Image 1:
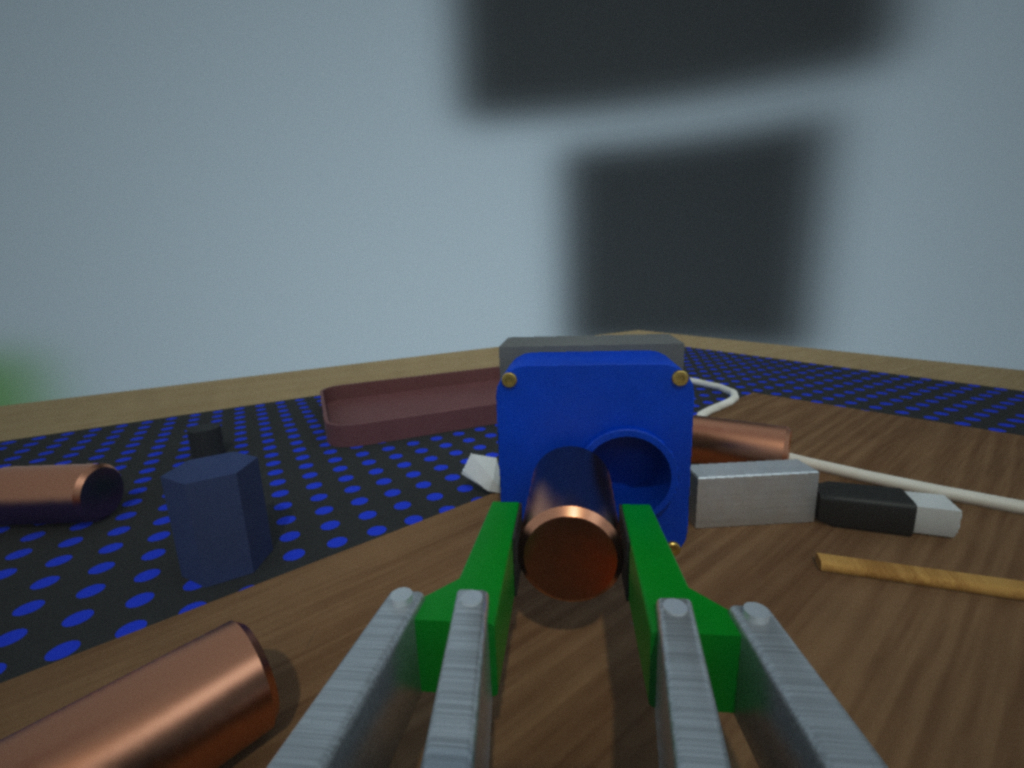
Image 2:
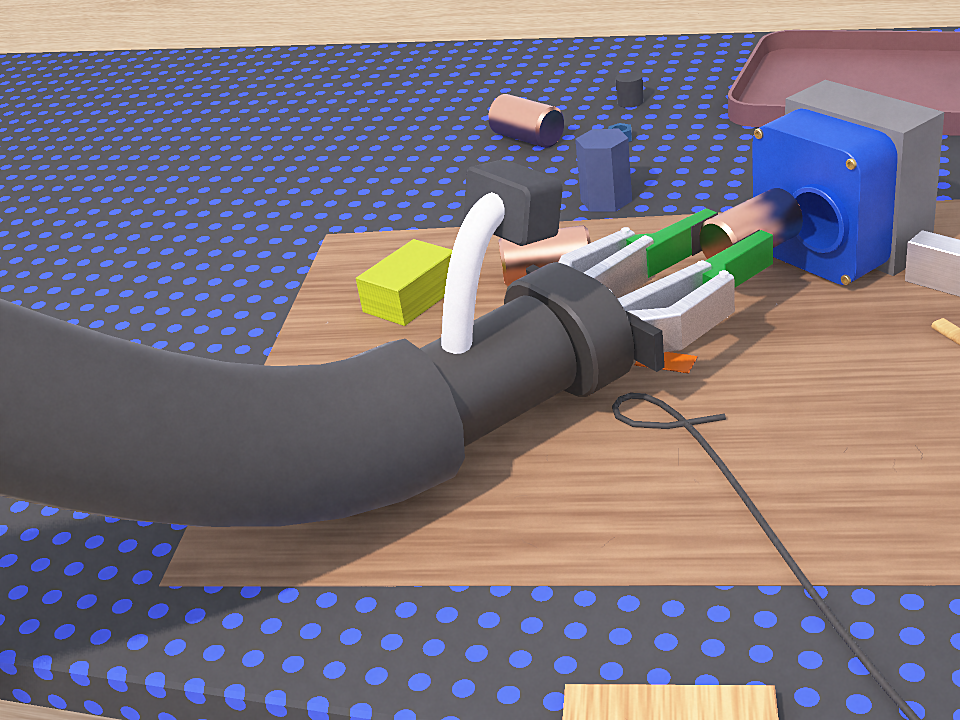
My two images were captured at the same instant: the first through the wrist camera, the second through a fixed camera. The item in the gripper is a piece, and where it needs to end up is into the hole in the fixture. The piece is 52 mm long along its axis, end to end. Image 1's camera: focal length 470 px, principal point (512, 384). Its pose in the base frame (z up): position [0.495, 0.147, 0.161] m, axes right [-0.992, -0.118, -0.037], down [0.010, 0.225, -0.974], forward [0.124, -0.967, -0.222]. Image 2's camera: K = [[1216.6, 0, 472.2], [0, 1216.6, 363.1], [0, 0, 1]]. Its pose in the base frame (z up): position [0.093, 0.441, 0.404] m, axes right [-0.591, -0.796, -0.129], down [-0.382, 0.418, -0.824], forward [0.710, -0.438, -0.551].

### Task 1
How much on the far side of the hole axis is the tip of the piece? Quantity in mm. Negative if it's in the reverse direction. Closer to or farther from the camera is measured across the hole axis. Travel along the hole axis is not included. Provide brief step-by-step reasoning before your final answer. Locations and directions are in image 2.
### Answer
Image 2: tip at (784, 212), hole at (814, 220)
Image 1: tip at (571, 481), hole at (626, 477)
Let g be the gap along the axis, d the offset away from image 2's camera, and s the offset downward in image 2
s ≈ -11.8 mm
In image 2 it looks 11.6 mm out along the axis: 0.73 g + 0.68 d + 0.01 s = 11.6
In image 1 it looks -20.1 mm across the axis (right is positive): -0.91 d + 0.4 s = -20.1
Solving: g = 0.3 mm, d = 16.9 mm
=> 16.9
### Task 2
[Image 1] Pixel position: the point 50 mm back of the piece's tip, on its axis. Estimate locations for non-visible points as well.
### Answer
(569, 555)
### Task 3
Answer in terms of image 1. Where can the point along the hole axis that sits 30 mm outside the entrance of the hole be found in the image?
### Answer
(637, 518)
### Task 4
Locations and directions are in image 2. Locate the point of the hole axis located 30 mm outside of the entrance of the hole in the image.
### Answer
(776, 241)
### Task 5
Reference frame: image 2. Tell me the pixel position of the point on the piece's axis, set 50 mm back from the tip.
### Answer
(718, 244)
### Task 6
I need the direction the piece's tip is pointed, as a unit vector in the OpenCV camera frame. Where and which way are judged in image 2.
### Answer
[0.80, -0.40, 0.44]
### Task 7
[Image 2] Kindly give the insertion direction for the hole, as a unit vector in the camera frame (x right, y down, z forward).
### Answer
[0.80, -0.42, 0.44]
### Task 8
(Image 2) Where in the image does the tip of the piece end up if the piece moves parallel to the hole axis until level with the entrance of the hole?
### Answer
(784, 211)
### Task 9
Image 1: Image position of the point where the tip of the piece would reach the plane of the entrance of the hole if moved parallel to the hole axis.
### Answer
(571, 480)
